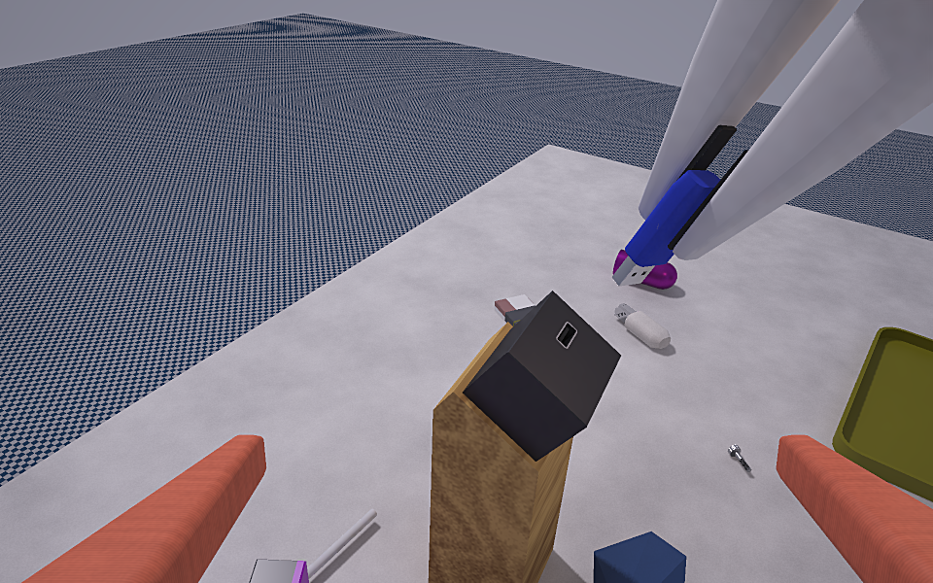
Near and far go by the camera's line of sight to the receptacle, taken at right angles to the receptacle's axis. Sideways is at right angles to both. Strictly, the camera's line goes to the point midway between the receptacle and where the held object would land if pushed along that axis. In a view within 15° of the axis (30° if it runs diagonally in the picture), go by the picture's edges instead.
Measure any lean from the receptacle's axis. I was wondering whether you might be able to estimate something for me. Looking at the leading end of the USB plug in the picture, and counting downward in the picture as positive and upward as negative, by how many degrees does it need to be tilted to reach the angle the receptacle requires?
-10°
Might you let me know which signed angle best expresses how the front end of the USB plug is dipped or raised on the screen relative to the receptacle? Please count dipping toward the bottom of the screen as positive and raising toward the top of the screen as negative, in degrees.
+10°
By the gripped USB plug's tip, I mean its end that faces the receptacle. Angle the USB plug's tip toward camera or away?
toward
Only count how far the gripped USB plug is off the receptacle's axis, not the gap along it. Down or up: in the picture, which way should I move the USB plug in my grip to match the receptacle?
down
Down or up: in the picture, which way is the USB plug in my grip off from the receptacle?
up
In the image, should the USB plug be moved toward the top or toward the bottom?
Bottom
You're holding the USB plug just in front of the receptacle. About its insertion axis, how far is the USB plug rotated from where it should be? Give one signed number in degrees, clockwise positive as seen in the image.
+31°
